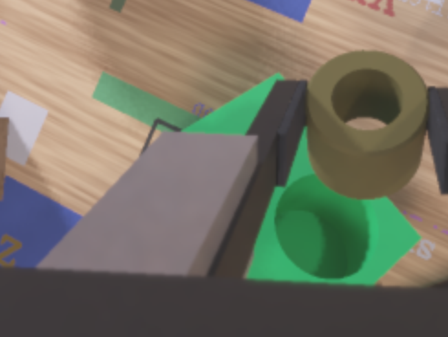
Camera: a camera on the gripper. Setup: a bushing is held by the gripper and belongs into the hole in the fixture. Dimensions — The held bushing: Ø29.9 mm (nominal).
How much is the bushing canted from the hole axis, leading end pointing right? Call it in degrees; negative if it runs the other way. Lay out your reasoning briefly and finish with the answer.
Leading end at [365, 146]
20 mm back along its center line: [367, 104]
If it were straight, that would be at [393, 108]
The difference has a component of 25.2 px left
At about 3.97 px/mm, that's 25.2 / 3.97 = 6.3 mm
Its tail end leans asin(6.3 / 20) = 18° that way, so its leading end points right
Answer: +18
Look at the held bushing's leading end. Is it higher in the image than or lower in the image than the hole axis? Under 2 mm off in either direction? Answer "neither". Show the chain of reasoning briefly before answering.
Leading end at [365, 146], hole at [327, 224]
Gap along the axis ≈ 31.1 mm
Pushed straight in, it lands at [328, 194]
Its miss has a component of 29.4 px up in the image
Scale that way ≈ 3.31 px/mm
Offset = 29.4 / 3.31 = 8.9 mm
Answer: higher
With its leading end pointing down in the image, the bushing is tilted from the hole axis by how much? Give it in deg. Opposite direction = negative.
+1
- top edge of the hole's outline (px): [329, 173]
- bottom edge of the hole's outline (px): [325, 279]
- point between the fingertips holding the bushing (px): [367, 104]
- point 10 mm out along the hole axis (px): [338, 210]
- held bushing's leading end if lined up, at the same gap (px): [364, 177]
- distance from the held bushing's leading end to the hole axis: 8.9 mm
